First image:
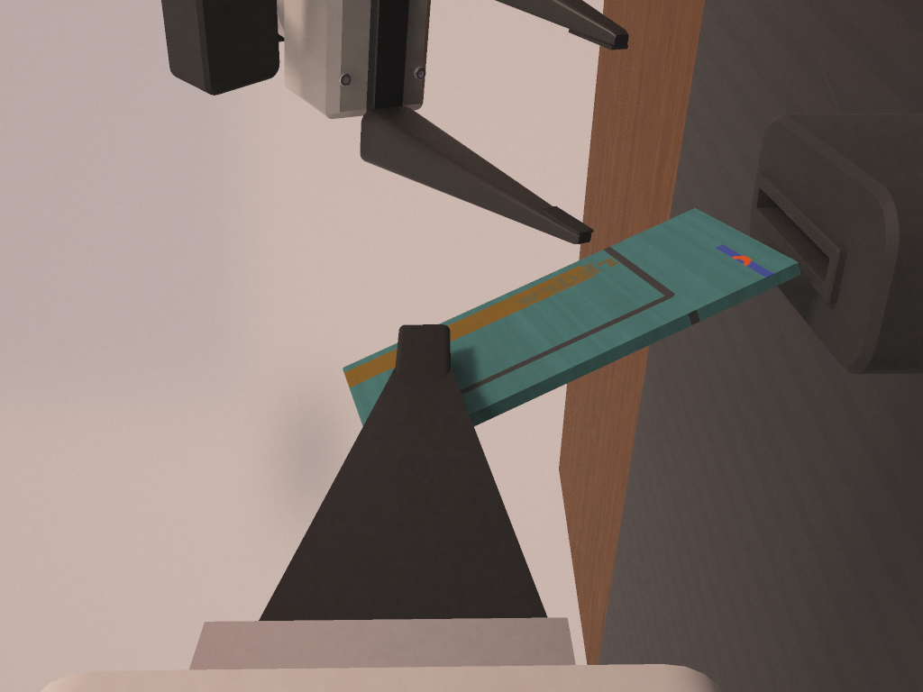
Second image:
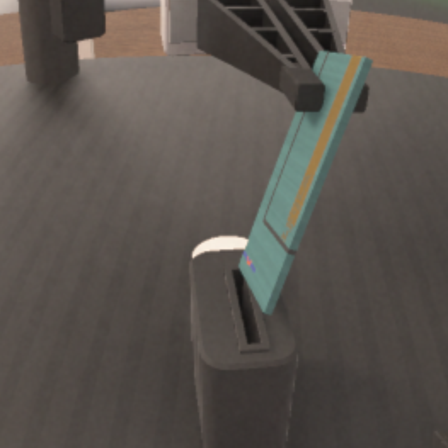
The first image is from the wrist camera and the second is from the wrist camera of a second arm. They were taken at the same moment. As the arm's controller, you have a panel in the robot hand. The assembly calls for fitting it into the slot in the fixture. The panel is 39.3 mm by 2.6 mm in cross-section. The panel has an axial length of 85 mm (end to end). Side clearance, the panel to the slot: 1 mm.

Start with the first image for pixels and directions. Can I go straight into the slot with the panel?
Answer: Not yet. Swing the panel's tail end 23° toward the top of the picture and 7° to the far side, pivoting on its leading end. Shift the panel 1 mm toward the top of the picture and 3 mm to the near side. Then push it straight in.
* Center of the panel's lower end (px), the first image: (744, 237)
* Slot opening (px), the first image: (788, 230)
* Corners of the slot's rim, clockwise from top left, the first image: (758, 187), (828, 259), (824, 283), (755, 207)
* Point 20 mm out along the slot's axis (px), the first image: (688, 231)
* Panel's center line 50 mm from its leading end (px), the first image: (520, 340)
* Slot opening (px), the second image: (245, 303)
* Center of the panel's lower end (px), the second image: (253, 289)
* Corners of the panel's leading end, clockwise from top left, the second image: (238, 266), (244, 268), (271, 315), (263, 313)
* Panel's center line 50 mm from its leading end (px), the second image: (305, 153)
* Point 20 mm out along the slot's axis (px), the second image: (247, 257)
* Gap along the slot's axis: 8 mm
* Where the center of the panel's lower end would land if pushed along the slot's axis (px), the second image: (252, 306)
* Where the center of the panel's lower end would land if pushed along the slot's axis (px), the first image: (783, 237)
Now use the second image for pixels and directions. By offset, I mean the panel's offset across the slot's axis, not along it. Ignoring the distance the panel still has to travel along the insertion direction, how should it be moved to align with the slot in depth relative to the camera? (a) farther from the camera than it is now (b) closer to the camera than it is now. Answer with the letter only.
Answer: a
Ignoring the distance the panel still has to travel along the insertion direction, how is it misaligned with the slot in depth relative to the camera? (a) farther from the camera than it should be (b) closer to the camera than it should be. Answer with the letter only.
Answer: b
